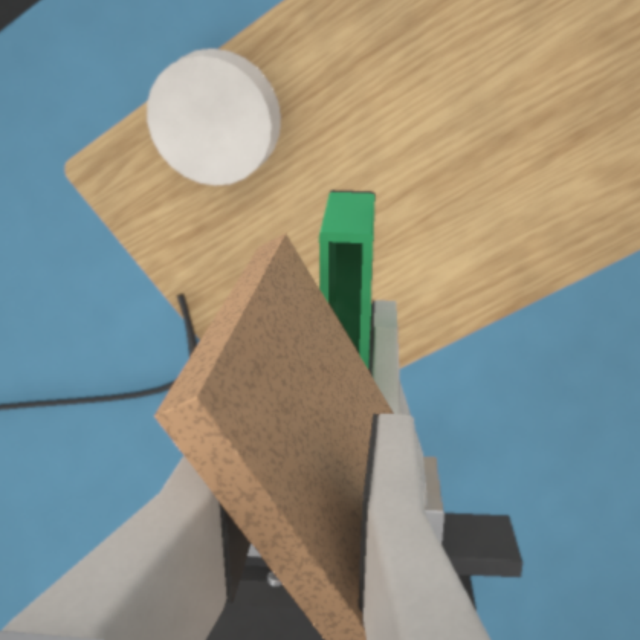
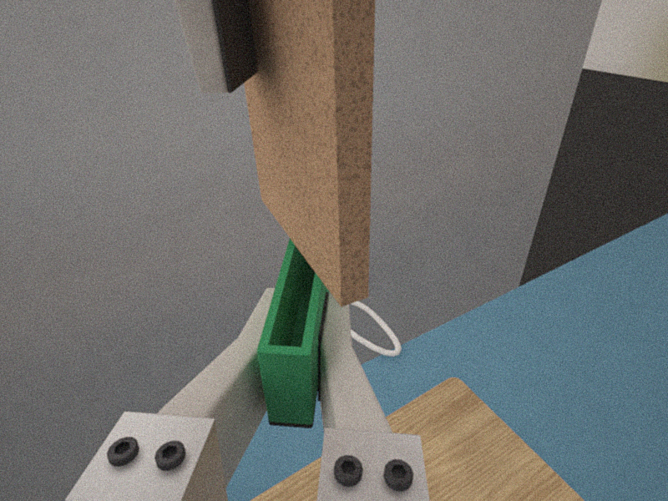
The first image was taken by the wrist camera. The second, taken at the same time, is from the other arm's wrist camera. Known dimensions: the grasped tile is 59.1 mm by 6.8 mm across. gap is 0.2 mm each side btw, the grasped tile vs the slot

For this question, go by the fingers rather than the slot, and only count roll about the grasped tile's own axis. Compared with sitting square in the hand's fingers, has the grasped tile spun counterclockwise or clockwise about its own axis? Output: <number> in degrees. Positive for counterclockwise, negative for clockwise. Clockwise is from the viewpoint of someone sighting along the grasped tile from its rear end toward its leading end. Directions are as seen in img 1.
30

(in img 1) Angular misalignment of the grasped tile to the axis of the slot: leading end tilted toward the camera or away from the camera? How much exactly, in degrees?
2° away

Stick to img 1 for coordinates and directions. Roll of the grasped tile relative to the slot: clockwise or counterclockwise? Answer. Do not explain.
counterclockwise

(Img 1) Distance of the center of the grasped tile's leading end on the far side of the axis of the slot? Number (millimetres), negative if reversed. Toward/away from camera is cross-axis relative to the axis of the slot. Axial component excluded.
-4.8

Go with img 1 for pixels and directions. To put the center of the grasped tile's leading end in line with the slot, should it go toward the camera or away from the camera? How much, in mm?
4.8 mm away

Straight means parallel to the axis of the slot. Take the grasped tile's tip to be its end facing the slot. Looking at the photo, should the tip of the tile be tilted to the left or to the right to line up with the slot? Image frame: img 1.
To the left.
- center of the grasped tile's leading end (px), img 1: (341, 353)
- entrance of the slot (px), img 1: (343, 363)
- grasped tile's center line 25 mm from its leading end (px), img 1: (327, 414)
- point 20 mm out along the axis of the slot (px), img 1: (338, 414)
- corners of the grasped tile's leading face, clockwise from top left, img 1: (258, 246), (286, 232), (414, 446), (388, 456)
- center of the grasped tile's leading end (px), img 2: (304, 239)
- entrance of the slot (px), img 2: (304, 260)
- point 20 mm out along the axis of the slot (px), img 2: (301, 195)
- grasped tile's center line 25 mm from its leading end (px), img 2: (296, 152)
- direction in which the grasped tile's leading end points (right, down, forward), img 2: [0.03, 0.83, 0.56]
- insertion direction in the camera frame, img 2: [-0.01, 0.80, 0.60]
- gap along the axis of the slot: 3.5 mm
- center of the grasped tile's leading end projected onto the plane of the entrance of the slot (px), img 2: (305, 249)
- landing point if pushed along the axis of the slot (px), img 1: (342, 345)

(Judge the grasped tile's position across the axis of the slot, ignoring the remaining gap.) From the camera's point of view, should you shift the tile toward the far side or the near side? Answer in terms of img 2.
The near side

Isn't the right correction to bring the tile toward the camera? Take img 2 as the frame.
Yes

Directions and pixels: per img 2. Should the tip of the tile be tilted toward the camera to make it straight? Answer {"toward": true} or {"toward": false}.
{"toward": false}
